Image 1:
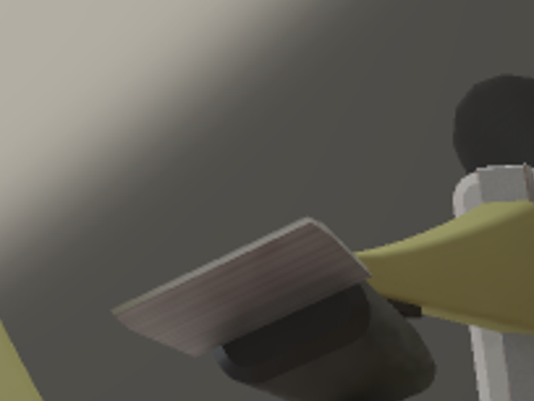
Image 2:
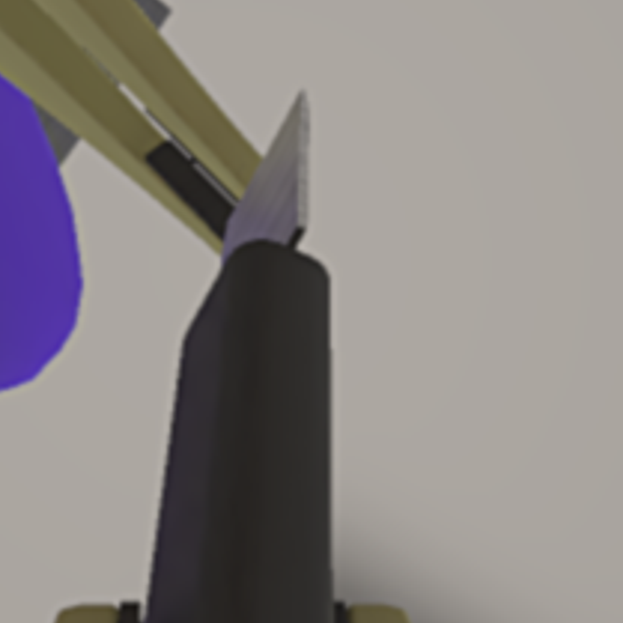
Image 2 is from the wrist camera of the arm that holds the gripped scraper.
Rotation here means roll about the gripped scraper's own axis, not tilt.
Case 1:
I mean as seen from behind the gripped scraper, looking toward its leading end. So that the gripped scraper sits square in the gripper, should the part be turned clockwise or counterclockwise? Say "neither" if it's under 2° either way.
Counterclockwise

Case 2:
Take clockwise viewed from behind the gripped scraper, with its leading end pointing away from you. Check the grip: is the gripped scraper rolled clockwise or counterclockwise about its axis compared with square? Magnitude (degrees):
25° clockwise

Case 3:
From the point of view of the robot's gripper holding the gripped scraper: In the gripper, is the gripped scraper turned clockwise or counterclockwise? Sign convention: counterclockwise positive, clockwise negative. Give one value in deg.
-25
